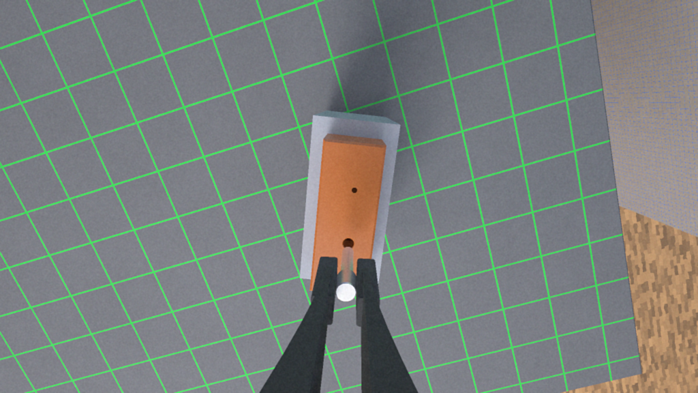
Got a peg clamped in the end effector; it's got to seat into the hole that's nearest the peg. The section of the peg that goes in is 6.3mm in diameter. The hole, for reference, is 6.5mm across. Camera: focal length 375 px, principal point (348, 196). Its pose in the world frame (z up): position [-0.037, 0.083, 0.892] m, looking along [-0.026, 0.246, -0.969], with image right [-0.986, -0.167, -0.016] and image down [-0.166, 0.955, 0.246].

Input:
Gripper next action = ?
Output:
Shift the peg 0.8 mm toward the viewer. Then push it straight in.
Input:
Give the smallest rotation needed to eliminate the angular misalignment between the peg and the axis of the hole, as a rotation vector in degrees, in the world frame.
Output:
[0, 0, 0]
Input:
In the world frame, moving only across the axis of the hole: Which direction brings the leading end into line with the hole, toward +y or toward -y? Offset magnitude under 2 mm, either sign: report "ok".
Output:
ok
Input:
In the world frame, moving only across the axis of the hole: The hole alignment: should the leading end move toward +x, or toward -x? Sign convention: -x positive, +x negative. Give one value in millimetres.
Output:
0.0
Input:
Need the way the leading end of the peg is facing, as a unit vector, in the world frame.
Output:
[0.00, 0.00, -1.00]
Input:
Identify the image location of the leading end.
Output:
(347, 252)
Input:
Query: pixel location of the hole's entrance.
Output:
(348, 243)
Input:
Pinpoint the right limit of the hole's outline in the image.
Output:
(354, 243)
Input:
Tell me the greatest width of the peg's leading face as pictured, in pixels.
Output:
11
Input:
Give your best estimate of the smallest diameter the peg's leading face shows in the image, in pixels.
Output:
11
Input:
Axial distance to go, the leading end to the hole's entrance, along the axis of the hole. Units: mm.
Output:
10.9 mm
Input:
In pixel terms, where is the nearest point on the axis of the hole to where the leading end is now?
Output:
(348, 250)
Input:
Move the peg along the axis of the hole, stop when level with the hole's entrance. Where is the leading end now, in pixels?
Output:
(348, 244)
